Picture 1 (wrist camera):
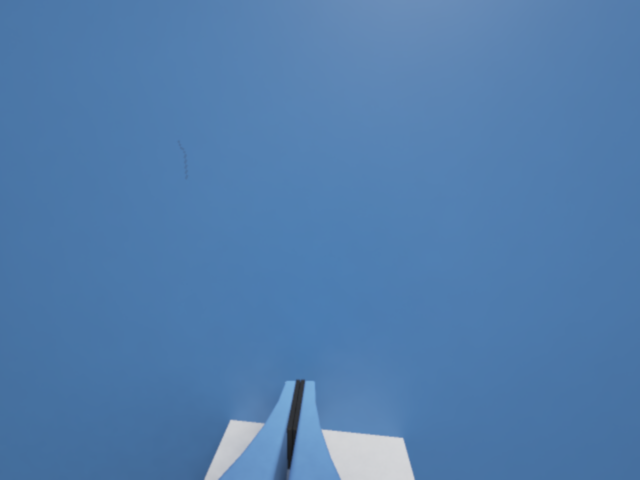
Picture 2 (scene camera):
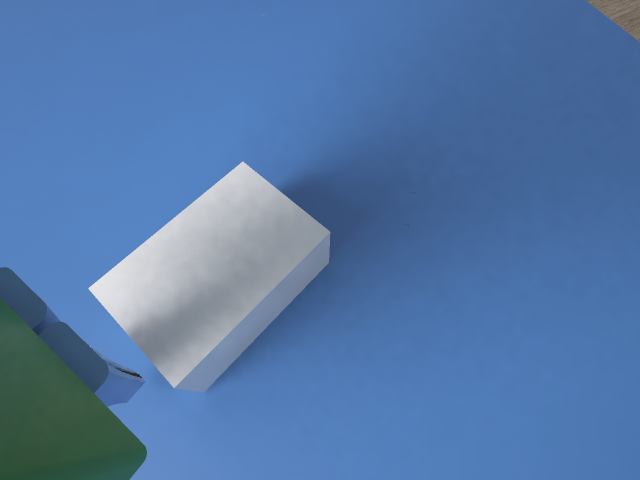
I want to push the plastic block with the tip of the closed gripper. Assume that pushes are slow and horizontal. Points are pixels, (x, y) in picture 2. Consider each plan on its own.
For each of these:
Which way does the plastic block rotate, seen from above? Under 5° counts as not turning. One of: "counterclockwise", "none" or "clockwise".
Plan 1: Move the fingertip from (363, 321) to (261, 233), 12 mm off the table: counterclockwise
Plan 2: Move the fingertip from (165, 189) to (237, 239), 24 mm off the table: clockwise
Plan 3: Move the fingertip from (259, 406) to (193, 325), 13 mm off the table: clockwise
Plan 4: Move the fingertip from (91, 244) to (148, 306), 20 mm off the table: counterclockwise
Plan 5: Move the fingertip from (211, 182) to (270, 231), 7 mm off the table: clockwise
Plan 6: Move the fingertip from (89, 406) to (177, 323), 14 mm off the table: none
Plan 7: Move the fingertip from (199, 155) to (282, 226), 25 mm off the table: clockwise
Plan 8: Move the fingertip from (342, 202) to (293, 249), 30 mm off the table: clockwise
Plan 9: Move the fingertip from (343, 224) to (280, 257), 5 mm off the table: none
